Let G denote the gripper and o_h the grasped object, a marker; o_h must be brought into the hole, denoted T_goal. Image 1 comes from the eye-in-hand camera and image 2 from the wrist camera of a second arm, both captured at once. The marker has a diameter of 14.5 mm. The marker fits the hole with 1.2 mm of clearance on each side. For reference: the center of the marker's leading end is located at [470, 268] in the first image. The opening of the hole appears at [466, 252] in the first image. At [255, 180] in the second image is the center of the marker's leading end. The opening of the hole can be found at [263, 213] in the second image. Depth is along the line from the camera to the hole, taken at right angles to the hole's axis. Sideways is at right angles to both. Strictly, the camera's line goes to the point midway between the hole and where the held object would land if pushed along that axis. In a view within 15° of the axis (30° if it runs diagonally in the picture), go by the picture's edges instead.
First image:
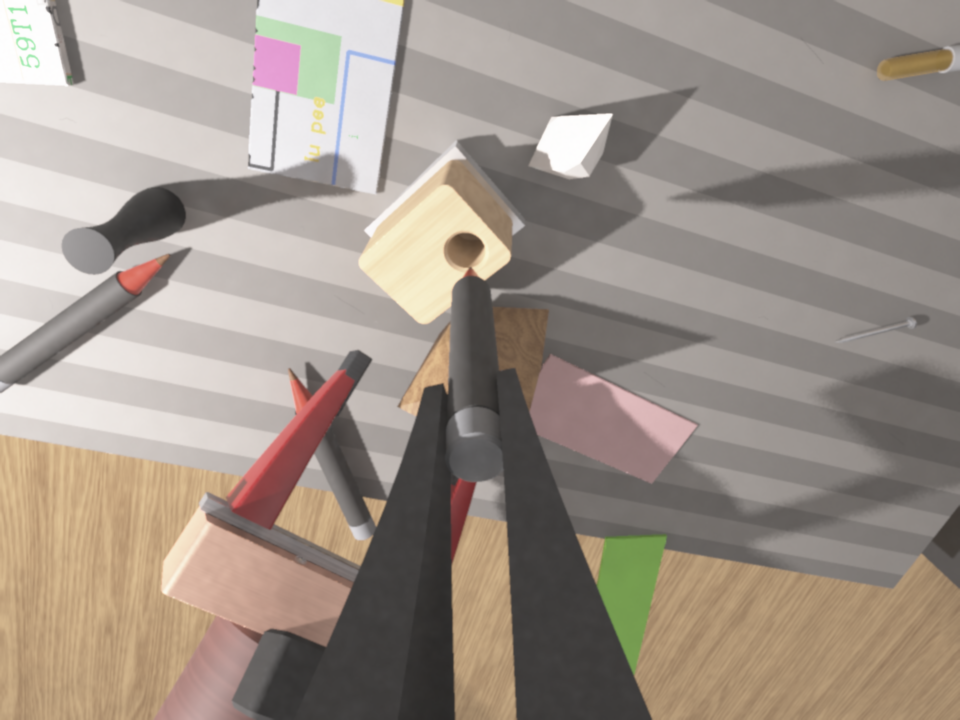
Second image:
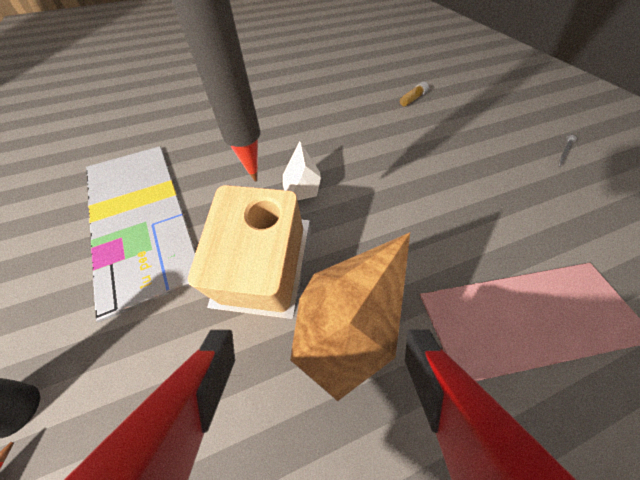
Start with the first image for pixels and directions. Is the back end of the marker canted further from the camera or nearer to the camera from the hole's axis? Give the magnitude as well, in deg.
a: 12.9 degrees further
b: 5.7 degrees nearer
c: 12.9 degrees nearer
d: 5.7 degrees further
b
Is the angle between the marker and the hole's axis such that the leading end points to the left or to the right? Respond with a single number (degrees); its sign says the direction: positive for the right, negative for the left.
-4.2
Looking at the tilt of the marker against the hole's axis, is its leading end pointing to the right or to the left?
left
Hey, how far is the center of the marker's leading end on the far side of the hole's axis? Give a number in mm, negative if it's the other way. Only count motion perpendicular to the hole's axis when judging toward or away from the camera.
-3
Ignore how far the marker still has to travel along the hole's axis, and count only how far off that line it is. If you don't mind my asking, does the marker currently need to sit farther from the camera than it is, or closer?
farther
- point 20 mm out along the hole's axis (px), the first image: [461, 272]
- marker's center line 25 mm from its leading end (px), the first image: [471, 293]
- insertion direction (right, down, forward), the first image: [0.07, -0.57, 0.82]
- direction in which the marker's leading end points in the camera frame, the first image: [-0.03, -0.50, 0.87]
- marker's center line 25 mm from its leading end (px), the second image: [242, 135]
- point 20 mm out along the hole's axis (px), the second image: [253, 190]
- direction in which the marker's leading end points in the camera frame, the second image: [0.03, 0.53, 0.85]
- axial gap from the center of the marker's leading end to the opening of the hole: 22 mm
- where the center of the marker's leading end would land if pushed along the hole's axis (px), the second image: [265, 205]
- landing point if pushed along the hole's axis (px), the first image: [474, 246]
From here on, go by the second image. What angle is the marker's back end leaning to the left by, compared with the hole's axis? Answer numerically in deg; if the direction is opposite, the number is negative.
-3.6
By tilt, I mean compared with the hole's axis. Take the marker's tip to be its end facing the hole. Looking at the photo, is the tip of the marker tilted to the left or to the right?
To the left.
